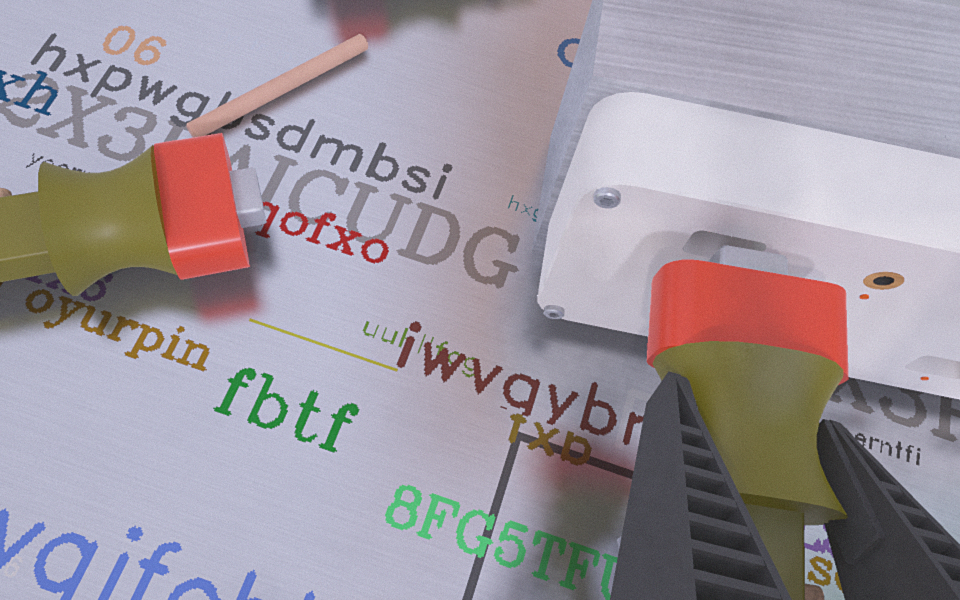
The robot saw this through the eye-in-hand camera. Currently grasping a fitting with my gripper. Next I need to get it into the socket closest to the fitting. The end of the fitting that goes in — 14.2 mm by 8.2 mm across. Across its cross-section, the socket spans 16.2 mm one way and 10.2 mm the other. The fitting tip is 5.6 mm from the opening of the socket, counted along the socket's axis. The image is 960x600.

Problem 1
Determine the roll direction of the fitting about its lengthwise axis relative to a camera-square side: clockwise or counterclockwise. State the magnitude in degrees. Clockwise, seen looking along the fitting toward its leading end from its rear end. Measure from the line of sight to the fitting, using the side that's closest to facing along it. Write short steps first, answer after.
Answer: Across its leading end, its midline runs from (715, 252) to (779, 263)
Square to the camera, that would run from (713, 257) to (782, 258)
So it's rolled about 22° clockwise
Answer: 22° clockwise
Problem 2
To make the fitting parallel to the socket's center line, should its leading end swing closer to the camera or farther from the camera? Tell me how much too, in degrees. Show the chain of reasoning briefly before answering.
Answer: Leading end at (747, 258)
30 mm back along its center line: (744, 398)
If it were straight, that would be at (742, 394)
The difference has a component of 4.5 px farther from the camera
At about 1.87 px/mm, that's 4.5 / 1.87 = 2.4 mm
Its rear end leans asin(2.4 / 30) = 5° that way, so its leading end points closer to the camera
Answer: 5° farther
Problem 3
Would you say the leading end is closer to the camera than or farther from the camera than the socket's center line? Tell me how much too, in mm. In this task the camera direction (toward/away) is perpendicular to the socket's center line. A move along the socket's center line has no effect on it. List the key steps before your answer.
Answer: Leading end at (747, 258), socket at (723, 248)
Gap along the axis ≈ 5.6 mm
Pushed straight in, it lands at (748, 234)
Its miss has a component of 13.9 px closer to the camera
Scale that way ≈ 2.44 px/mm
Offset = 13.9 / 2.44 = 5.7 mm
Answer: 5.7 mm closer
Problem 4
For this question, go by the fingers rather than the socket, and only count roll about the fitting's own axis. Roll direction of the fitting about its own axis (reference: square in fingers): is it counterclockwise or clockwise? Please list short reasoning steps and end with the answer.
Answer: Across its leading end, its midline runs from (715, 252) to (779, 263)
Square in the fingers, that would run from (719, 249) to (775, 265)
So it's rolled about 12° counterclockwise
Answer: counterclockwise
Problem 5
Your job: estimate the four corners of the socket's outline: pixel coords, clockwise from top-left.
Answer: (695, 228), (770, 244), (750, 266), (679, 251)
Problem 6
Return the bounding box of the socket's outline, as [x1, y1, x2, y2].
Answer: [679, 228, 770, 266]
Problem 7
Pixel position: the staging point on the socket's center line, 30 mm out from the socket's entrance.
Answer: (717, 376)
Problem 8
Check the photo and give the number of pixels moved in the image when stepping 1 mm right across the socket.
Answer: 4.8
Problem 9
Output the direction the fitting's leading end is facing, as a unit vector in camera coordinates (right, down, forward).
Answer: [0.14, -0.92, 0.36]
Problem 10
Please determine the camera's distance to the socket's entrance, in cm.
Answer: 18.5 cm
